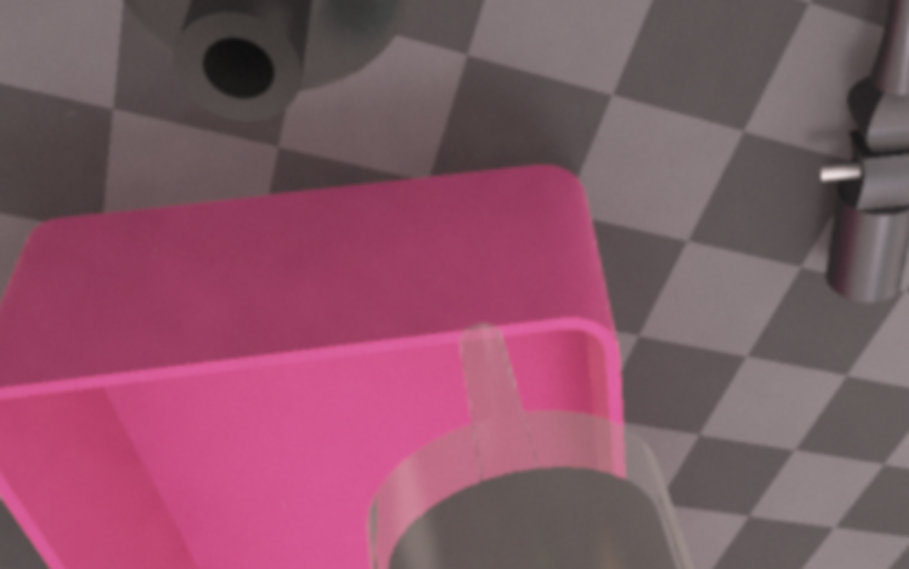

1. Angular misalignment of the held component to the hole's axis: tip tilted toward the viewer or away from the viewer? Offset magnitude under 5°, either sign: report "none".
none
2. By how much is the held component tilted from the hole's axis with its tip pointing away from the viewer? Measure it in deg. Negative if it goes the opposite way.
-1
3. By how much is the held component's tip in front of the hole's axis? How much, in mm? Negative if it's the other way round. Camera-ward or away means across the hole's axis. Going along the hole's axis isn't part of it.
-20.7
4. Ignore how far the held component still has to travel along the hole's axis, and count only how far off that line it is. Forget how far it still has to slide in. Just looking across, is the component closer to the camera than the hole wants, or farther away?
farther away
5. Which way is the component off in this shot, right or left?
It's off to the right.
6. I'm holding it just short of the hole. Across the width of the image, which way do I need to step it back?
To the left.
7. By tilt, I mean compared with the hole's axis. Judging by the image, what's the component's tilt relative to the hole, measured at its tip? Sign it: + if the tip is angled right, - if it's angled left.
-6°
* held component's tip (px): (480, 339)
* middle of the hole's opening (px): (238, 68)
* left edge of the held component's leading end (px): (459, 339)
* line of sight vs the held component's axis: 45°
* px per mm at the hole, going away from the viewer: 11.0
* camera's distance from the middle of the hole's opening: 9.7 cm
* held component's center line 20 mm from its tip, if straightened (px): (493, 506)
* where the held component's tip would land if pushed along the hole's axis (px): (475, 278)
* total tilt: 6°
